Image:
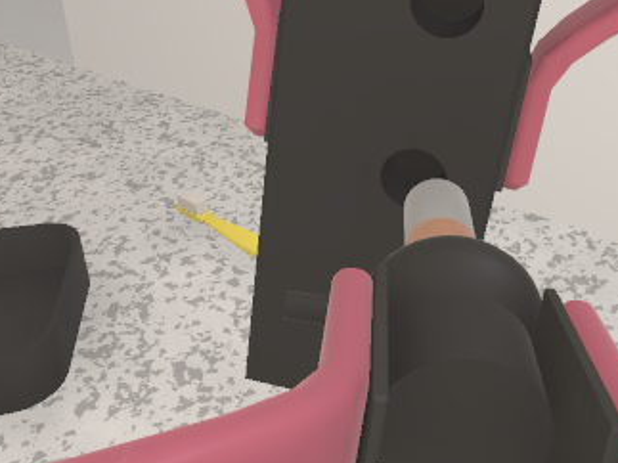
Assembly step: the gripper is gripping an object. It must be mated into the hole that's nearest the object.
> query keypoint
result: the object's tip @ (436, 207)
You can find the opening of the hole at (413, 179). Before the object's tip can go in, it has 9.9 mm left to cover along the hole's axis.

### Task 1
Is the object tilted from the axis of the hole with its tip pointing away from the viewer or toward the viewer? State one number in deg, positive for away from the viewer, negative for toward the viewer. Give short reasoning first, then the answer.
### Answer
If it were straight, the object would be seen about 30° from end-on
It's seen about 26° from end-on
Its back end leans 30 - 26 = 4° toward the viewer, so its tip points away from the viewer
=> 4
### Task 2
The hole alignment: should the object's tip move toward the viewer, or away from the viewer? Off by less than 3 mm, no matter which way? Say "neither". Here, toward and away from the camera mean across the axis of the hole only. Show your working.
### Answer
Tip at (436, 207), hole at (413, 179)
Gap along the axis ≈ 9.9 mm
Pushed straight in, it lands at (442, 176)
Its miss has a component of 9.7 px toward the viewer
Scale that way ≈ 5.62 px/mm
Offset = 9.7 / 5.62 = 1.7 mm
=> neither
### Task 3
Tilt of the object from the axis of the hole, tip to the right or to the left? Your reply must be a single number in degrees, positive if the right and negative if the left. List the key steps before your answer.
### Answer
Tip at (436, 207)
30 mm back along its center line: (450, 334)
If it were straight, that would be at (408, 345)
The difference has a component of 38.0 px to the right
At about 9.5 px/mm, that's 38.0 / 9.5 = 4.0 mm
Its back end leans asin(4.0 / 30) = 8° that way, so its tip points to the left
=> -8
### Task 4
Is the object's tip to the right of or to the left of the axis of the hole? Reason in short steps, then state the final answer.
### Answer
Tip at (436, 207), hole at (413, 179)
Gap along the axis ≈ 9.9 mm
Pushed straight in, it lands at (442, 176)
Its miss has a component of 27.5 px to the right
Scale that way ≈ 6.34 px/mm
Offset = 27.5 / 6.34 = 4.3 mm
=> Right
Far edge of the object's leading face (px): (429, 233)
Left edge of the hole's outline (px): (380, 171)
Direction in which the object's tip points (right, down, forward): [0.00, -0.33, 0.95]
